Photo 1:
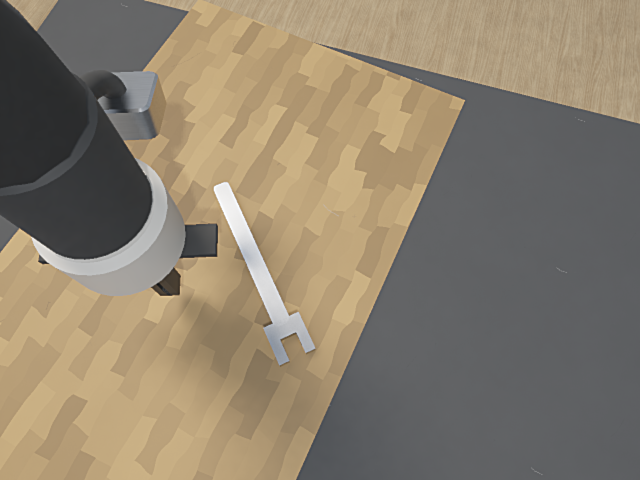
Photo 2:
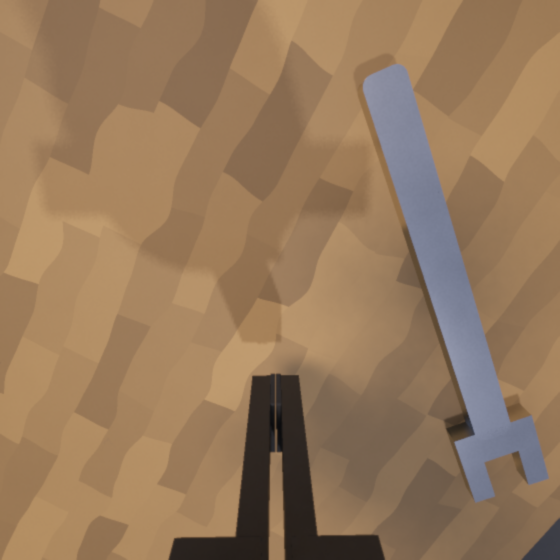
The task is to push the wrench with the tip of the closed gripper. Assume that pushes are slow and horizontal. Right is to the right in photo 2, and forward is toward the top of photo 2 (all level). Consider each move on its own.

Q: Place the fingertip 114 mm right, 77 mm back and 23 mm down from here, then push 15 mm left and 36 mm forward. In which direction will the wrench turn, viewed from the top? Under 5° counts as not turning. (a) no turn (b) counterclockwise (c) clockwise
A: a

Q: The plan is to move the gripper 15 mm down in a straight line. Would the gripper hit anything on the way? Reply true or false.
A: false
